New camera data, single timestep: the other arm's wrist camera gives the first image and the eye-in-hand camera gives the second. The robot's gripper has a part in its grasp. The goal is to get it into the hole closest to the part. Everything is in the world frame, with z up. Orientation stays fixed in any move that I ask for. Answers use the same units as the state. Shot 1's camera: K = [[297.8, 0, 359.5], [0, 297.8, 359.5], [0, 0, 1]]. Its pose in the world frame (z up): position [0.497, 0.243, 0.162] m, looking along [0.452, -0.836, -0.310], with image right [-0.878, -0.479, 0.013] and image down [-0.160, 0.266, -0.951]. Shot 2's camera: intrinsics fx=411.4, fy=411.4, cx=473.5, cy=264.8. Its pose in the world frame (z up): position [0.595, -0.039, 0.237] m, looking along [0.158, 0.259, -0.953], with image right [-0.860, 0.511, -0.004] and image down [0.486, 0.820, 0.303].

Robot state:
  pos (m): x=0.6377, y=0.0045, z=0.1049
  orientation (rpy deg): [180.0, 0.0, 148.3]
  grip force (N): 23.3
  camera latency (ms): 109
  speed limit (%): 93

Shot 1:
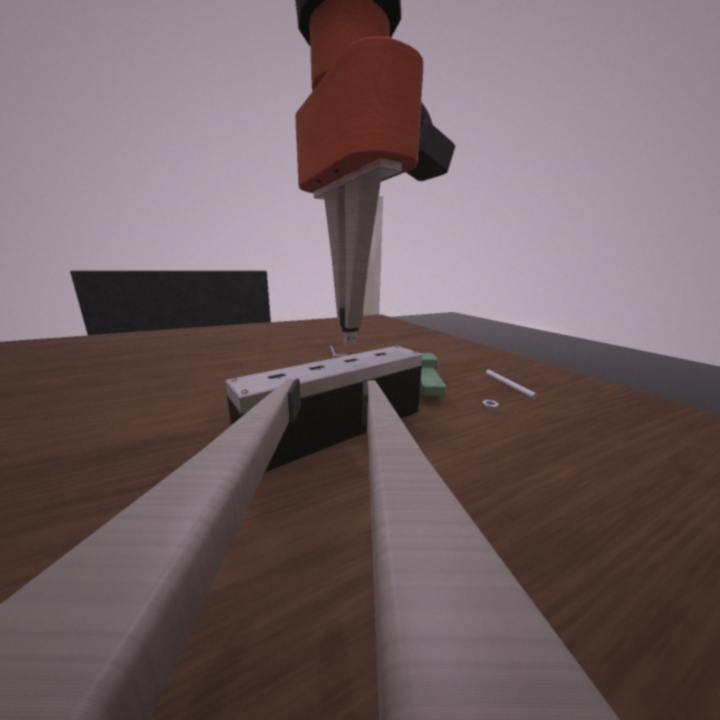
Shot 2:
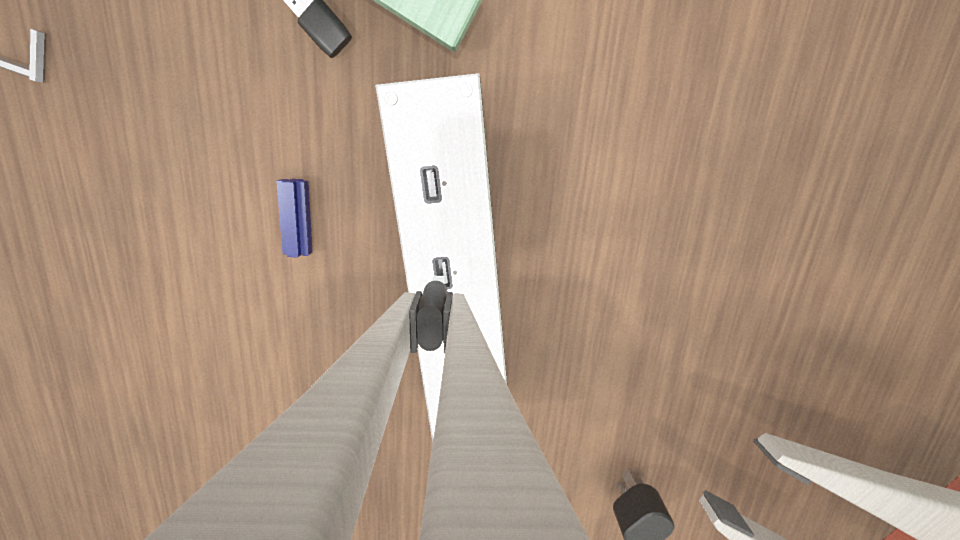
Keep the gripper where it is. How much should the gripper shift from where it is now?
x=0.0000, y=0.0000, z=0.0000
